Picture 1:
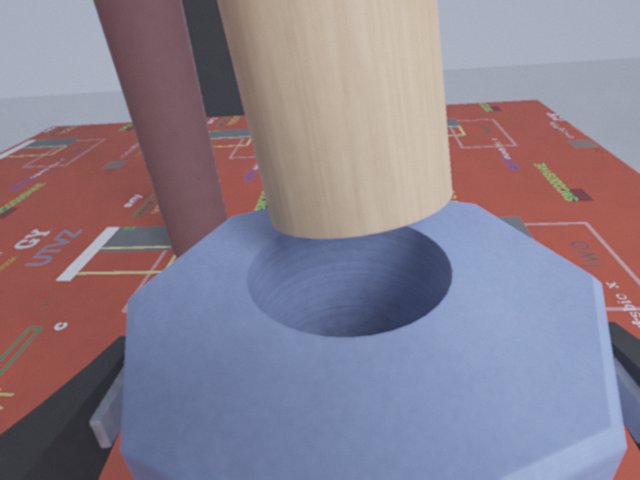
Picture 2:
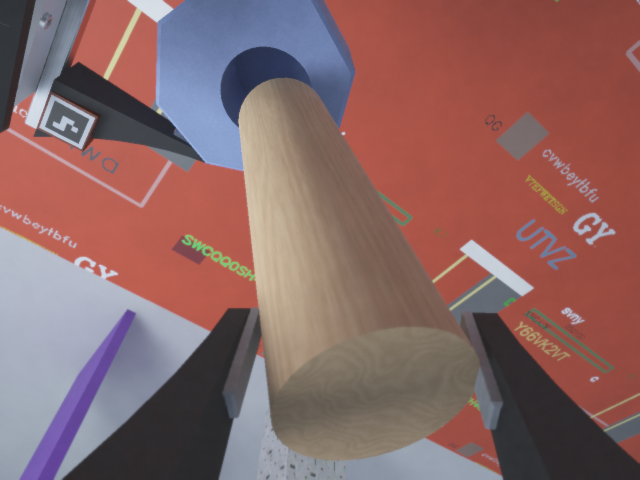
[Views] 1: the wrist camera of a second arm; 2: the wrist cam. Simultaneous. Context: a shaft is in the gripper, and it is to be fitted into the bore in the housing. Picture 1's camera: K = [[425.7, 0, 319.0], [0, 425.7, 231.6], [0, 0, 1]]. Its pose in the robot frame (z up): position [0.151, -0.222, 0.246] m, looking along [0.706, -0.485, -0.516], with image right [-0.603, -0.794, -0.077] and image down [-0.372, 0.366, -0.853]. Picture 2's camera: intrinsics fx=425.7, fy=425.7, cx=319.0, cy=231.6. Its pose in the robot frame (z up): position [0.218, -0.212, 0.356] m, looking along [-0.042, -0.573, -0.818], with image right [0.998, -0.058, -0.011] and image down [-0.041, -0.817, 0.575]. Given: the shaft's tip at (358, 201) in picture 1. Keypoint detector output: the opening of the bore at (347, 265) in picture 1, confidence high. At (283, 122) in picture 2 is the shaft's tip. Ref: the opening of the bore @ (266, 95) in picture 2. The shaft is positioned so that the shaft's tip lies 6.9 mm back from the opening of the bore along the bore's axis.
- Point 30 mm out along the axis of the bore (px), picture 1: (336, 69)
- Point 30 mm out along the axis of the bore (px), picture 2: (257, 128)

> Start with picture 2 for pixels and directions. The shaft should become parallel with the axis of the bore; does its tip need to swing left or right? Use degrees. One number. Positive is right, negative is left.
10

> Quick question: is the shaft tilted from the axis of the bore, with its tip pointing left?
Yes
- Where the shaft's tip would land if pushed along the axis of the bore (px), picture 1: (359, 236)

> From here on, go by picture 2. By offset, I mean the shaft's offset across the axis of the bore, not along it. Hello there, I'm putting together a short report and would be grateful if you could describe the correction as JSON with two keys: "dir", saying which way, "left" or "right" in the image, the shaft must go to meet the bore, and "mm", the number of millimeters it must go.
{"dir": "left", "mm": 8}

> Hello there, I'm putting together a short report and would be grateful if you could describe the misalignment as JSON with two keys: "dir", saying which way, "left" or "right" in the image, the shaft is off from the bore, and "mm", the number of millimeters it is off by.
{"dir": "right", "mm": 8}
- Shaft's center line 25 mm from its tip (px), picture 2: (293, 152)
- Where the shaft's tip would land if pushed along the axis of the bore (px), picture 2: (284, 115)
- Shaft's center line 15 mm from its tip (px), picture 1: (344, 112)

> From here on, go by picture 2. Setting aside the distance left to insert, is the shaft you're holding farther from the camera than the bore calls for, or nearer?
Farther

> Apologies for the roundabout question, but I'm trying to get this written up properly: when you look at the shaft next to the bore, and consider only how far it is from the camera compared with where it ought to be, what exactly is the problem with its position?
It's too far from the camera

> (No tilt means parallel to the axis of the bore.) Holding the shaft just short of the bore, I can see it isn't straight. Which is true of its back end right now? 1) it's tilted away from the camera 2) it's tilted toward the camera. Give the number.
2

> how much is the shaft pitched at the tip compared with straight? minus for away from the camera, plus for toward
-3°
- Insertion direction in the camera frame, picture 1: [0.08, 0.86, 0.50]
